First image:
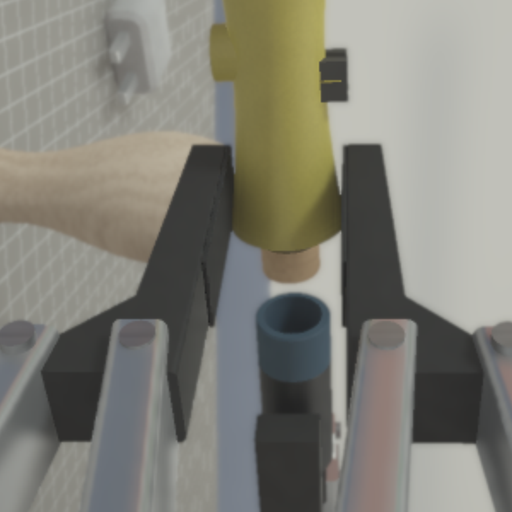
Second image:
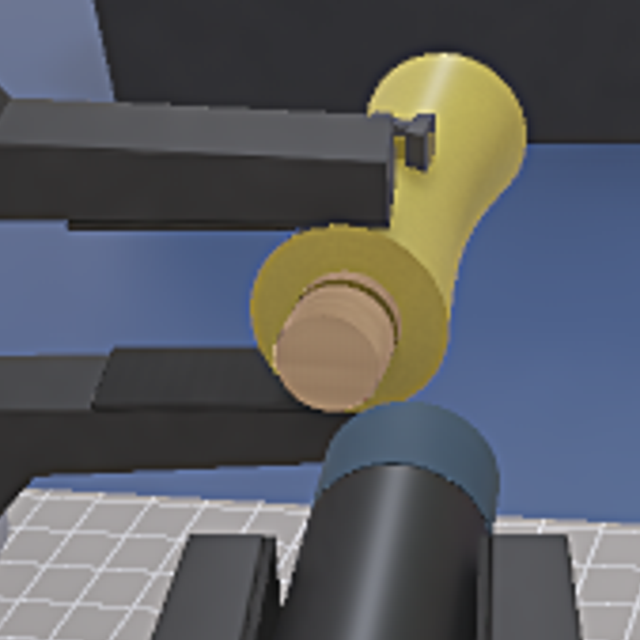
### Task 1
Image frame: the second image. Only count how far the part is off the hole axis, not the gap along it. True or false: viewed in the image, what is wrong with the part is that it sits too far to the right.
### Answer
False
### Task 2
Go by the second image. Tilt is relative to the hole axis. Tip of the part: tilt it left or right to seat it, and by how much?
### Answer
Right by 5°
